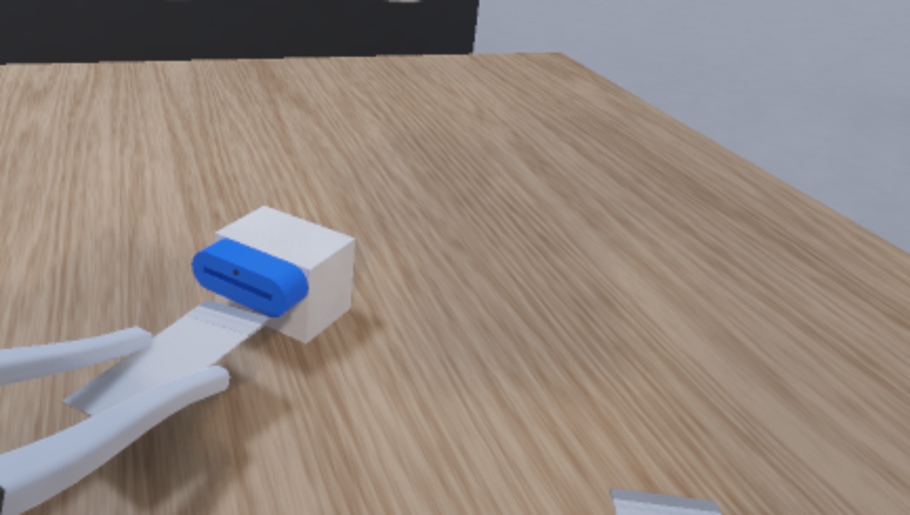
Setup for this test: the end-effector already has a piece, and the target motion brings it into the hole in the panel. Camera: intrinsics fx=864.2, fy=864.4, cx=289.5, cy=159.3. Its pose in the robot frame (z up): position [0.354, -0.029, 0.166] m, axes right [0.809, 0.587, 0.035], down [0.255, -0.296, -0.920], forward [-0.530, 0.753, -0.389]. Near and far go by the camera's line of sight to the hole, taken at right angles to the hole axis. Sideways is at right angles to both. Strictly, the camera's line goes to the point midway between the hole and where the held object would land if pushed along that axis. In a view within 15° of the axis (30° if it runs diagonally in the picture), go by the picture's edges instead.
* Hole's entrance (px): (236, 283)
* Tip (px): (237, 309)
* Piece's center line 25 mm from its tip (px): (180, 351)
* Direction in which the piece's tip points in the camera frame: [0.63, -0.37, 0.68]
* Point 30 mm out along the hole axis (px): (173, 323)
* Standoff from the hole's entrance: 0.0124 m
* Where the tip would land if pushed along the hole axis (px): (262, 293)
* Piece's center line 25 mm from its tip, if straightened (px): (183, 346)
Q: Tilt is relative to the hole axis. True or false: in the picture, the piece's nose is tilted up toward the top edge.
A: True
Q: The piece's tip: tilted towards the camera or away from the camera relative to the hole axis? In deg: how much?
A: 6° towards
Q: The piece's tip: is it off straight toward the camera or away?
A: Toward, by 6°.
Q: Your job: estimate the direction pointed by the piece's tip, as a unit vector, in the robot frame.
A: [0.05, 0.99, 0.10]
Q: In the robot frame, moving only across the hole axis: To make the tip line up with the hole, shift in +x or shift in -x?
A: -x
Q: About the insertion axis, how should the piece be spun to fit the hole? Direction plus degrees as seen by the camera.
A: CW 11°
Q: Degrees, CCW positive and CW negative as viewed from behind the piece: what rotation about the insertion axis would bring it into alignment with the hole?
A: -11°
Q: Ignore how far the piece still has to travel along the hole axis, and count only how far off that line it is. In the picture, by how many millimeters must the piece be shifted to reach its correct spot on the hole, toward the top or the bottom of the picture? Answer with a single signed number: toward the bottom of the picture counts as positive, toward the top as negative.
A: -7.2 mm
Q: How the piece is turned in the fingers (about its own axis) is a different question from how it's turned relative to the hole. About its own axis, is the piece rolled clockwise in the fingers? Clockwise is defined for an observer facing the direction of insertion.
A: No
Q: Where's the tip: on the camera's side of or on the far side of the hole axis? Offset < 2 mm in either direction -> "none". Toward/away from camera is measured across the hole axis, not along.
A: Camera's side
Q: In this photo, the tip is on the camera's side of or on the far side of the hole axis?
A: Camera's side
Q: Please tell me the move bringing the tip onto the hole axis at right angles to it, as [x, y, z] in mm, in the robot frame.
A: [-10.7, 0.0, -0.5]
